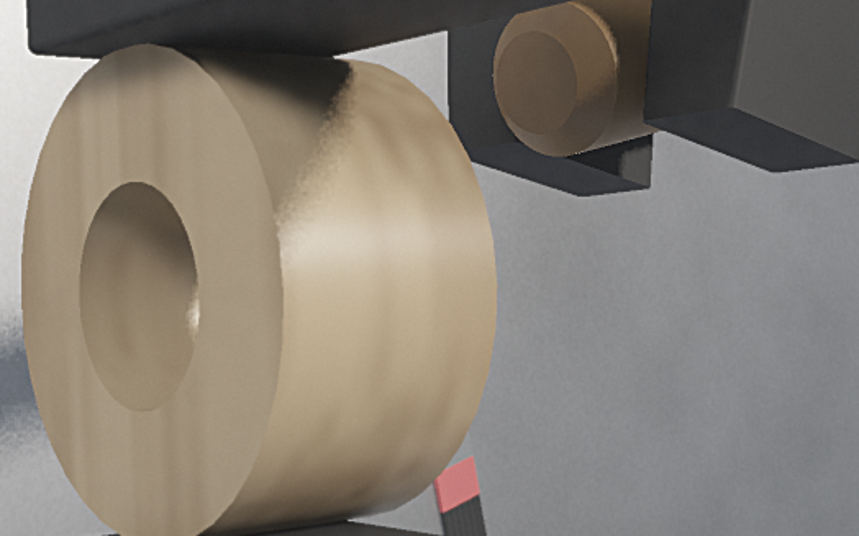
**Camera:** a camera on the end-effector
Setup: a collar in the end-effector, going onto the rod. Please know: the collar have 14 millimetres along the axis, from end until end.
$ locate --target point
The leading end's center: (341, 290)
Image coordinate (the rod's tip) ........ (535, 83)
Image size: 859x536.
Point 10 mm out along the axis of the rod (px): (436, 104)
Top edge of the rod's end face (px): (523, 32)
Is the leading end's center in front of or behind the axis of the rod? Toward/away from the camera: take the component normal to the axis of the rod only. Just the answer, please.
In front
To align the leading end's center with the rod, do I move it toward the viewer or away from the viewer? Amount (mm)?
Away, 2.5 mm
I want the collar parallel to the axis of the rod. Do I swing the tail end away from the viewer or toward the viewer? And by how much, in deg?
Toward, 3.3°
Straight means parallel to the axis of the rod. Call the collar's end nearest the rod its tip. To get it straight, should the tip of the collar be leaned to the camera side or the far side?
Lean it 3.3° to the far side.
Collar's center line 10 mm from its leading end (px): (194, 295)
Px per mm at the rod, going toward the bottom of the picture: 14.9
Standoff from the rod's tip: 24.0 mm
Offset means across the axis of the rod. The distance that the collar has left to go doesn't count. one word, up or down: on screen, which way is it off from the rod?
down
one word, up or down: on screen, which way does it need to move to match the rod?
up
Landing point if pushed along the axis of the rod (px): (597, 211)
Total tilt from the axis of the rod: 12.1°
